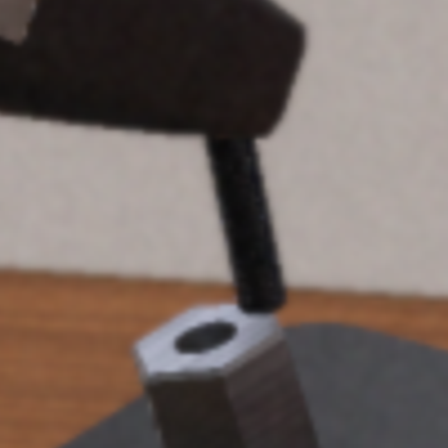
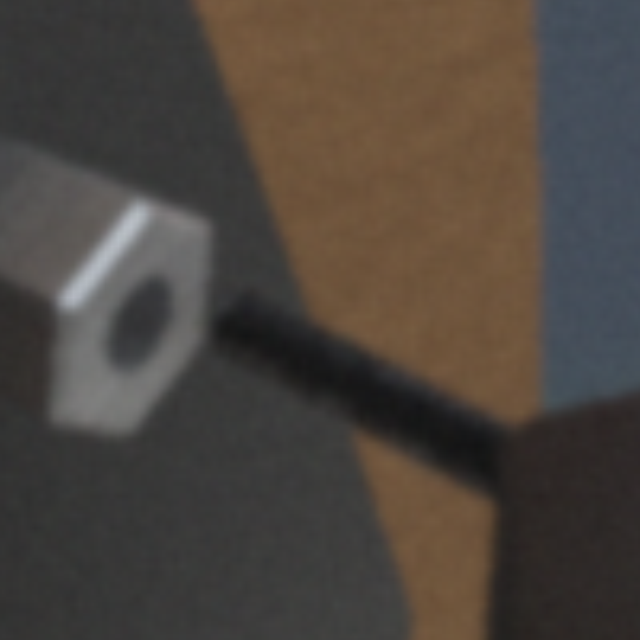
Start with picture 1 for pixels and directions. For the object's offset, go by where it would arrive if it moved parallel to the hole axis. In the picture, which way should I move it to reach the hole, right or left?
left
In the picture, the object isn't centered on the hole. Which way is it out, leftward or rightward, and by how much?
Rightward, 3.7 mm
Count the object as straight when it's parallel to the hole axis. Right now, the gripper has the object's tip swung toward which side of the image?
Left
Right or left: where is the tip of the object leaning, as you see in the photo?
left
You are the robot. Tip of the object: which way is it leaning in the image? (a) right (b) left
b
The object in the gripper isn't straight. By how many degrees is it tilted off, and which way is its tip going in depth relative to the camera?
7°, tip away from the camera
